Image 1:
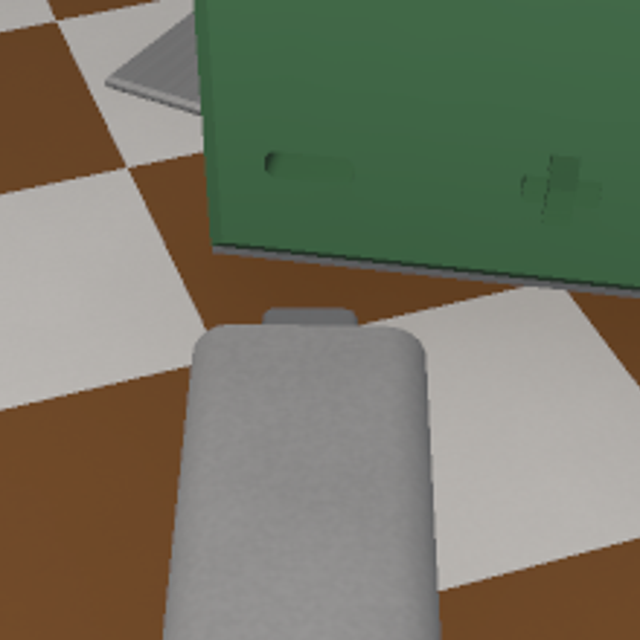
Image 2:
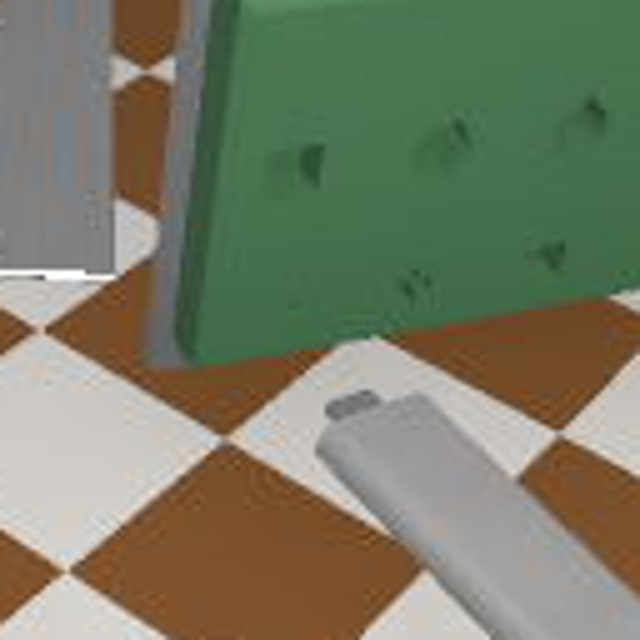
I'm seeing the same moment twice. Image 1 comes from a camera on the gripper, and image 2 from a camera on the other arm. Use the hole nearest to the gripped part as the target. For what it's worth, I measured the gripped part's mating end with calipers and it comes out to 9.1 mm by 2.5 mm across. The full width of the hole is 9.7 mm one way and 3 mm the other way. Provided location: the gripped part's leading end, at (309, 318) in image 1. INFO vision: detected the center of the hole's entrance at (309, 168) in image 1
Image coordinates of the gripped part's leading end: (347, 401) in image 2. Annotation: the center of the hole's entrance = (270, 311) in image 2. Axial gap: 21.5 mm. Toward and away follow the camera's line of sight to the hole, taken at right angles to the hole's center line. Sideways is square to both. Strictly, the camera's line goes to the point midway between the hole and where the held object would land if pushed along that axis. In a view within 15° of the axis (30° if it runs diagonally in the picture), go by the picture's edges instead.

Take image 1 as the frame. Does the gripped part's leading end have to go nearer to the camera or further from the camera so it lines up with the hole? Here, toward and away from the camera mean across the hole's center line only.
Nearer
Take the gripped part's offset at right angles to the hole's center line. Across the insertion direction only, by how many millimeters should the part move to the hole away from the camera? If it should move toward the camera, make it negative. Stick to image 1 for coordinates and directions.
-1 mm
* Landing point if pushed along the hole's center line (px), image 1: (352, 194)
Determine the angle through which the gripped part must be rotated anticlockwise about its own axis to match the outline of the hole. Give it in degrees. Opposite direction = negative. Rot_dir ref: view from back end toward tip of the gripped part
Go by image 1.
2
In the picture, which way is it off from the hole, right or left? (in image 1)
right
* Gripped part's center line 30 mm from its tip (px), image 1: (304, 537)
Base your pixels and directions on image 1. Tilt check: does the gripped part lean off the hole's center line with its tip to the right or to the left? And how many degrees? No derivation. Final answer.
Left, 10 degrees
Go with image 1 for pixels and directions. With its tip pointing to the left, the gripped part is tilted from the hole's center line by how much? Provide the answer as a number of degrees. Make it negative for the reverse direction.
10
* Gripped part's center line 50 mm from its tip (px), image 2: (553, 606)
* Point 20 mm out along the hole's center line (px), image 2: (319, 387)
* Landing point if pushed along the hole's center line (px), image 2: (293, 319)
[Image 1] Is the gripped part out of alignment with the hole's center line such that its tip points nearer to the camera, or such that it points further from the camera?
Further
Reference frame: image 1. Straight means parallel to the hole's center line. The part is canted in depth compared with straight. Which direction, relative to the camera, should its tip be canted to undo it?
Toward the camera
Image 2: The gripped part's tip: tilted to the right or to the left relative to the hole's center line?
Left
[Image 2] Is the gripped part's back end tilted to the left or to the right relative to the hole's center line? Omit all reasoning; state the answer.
Right
